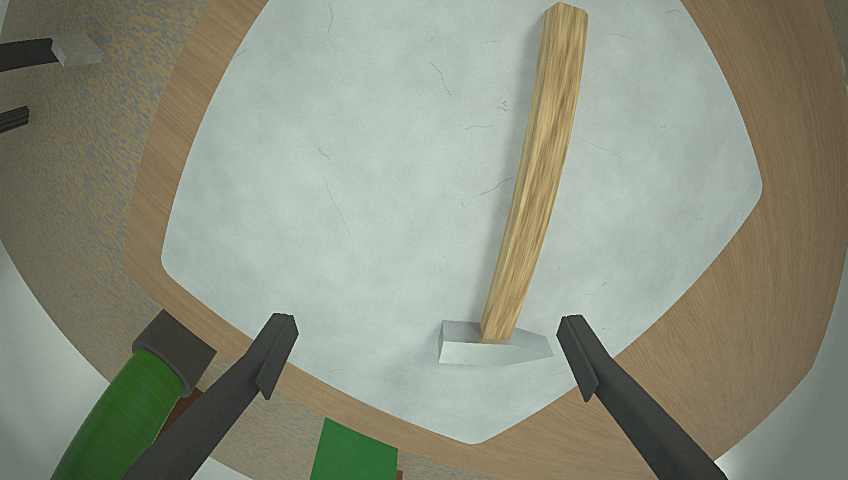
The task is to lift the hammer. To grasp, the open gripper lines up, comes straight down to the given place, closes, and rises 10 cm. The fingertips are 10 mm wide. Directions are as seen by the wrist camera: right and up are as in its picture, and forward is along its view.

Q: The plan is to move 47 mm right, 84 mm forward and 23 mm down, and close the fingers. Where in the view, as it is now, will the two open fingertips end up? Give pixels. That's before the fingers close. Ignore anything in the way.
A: (417, 326) and (567, 321)

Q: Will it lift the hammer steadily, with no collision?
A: Yes.

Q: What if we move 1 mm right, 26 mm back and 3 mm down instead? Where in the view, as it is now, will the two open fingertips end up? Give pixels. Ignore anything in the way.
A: (270, 352) and (590, 353)

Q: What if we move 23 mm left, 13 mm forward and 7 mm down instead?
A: (264, 326) and (497, 335)

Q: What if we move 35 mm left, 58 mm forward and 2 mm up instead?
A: (282, 293) and (458, 298)

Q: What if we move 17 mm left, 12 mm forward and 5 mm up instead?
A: (272, 304) and (512, 309)

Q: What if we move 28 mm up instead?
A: (293, 256) and (561, 257)

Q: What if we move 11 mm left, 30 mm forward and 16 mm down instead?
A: (302, 337) and (512, 341)

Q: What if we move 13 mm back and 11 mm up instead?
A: (280, 305) and (575, 306)

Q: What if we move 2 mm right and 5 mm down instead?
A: (300, 336) and (561, 337)
